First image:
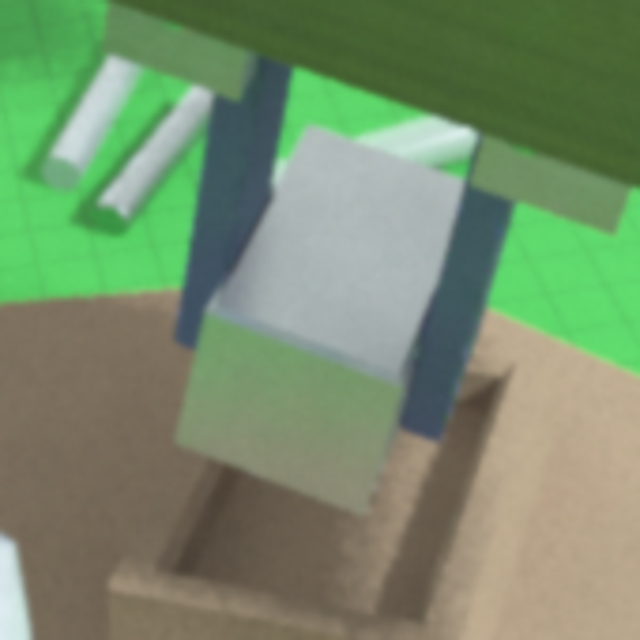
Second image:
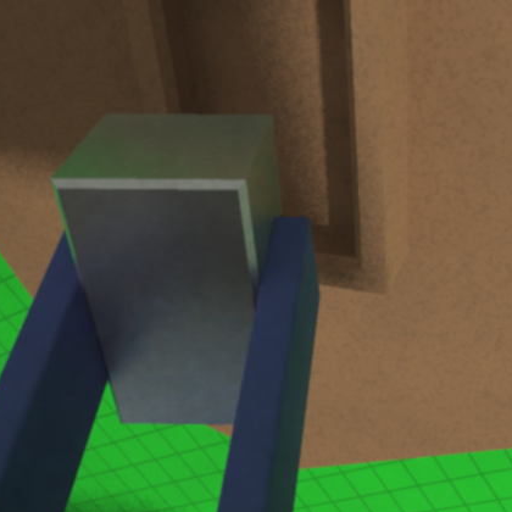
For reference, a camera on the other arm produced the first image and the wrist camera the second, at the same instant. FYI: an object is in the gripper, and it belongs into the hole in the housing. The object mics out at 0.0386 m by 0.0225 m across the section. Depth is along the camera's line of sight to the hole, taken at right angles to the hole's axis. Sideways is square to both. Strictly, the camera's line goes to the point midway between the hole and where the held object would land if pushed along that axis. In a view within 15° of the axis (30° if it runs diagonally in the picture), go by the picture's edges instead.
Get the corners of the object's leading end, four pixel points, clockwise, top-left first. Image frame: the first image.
[279, 257], [437, 316], [357, 514], [182, 445]

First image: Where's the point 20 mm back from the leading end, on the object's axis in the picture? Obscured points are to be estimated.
[352, 246]

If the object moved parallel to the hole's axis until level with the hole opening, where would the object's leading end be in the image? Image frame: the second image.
[263, 178]

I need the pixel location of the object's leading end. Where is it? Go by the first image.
[316, 377]

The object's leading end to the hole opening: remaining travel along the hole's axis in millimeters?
19 mm

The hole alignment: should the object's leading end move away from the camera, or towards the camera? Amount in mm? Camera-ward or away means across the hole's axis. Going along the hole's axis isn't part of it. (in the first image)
Away, 8 mm

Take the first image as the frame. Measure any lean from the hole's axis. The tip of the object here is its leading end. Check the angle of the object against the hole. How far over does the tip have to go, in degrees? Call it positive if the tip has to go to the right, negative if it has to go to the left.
+14°

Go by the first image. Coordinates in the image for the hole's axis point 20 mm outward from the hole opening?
[339, 327]

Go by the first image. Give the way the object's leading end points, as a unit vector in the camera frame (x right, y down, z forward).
[-0.19, 0.87, 0.46]

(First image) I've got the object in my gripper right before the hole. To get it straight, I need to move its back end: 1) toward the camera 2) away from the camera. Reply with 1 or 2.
2

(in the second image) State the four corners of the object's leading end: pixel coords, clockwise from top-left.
[114, 117], [267, 118], [291, 334], [163, 333]

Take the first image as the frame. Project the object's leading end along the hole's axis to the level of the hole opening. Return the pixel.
[321, 506]

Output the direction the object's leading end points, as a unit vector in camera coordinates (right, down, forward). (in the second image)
[0.02, -0.57, 0.82]

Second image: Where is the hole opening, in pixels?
[259, 130]

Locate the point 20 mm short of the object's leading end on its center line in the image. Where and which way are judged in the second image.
[175, 315]

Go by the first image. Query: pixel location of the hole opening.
[344, 460]

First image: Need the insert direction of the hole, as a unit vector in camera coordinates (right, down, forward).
[0.05, 0.92, 0.40]

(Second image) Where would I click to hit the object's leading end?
[210, 235]

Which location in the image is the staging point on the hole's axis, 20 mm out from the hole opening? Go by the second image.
[201, 185]

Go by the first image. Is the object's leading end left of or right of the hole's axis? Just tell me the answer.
Left

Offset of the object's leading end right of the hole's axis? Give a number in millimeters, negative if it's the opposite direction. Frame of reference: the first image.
-3

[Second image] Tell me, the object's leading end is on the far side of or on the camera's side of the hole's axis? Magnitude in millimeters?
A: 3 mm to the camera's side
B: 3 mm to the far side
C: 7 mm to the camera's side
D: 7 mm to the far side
D

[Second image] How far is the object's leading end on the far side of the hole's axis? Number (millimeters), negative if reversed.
7
